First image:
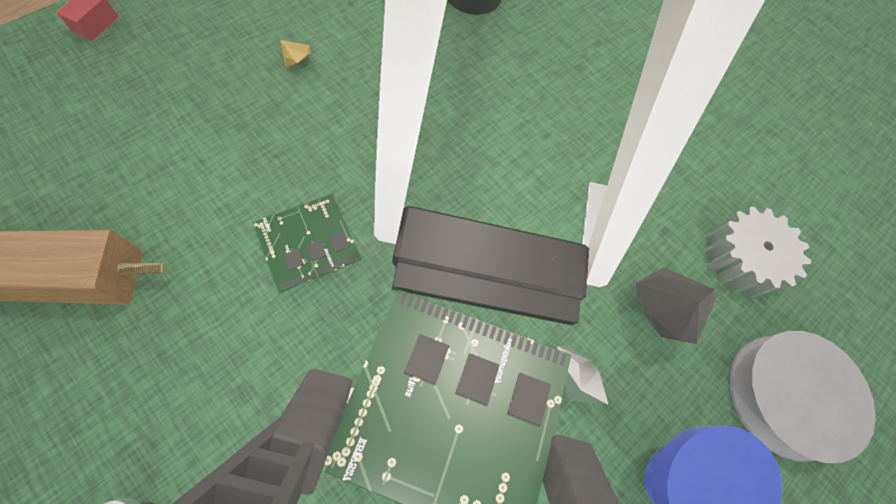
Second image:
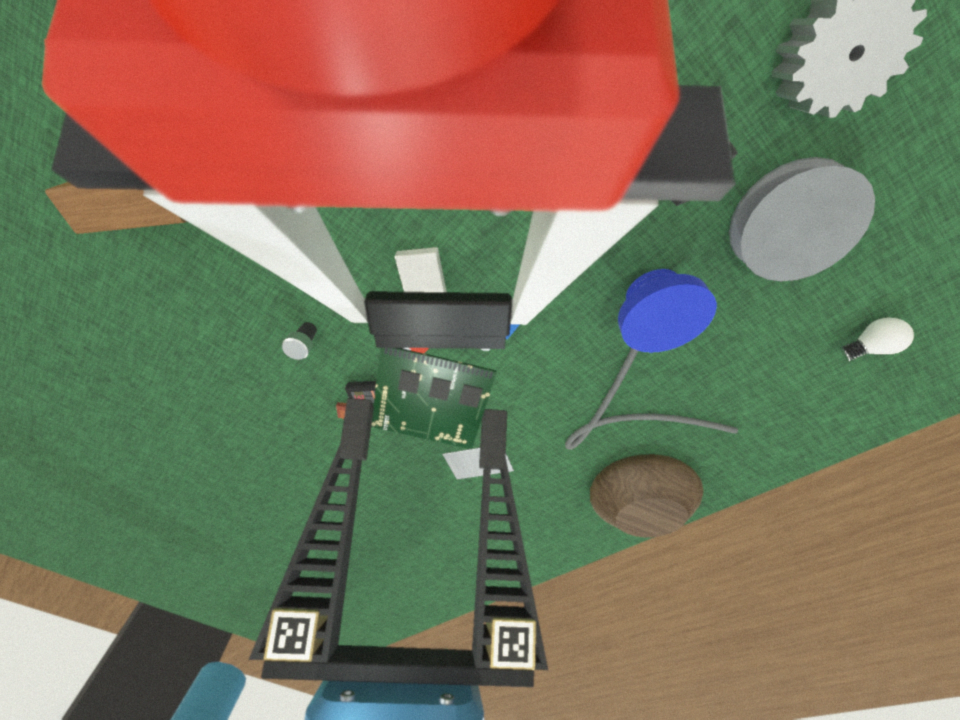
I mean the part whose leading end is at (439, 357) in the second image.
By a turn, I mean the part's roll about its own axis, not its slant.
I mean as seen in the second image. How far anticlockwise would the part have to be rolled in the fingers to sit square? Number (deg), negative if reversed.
5

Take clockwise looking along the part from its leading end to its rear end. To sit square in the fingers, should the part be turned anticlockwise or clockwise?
anticlockwise

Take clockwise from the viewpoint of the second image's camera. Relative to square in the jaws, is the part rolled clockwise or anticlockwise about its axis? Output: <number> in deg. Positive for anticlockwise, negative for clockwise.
-5

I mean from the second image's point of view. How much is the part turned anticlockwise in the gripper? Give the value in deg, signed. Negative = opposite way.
-5

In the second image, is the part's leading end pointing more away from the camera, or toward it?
toward
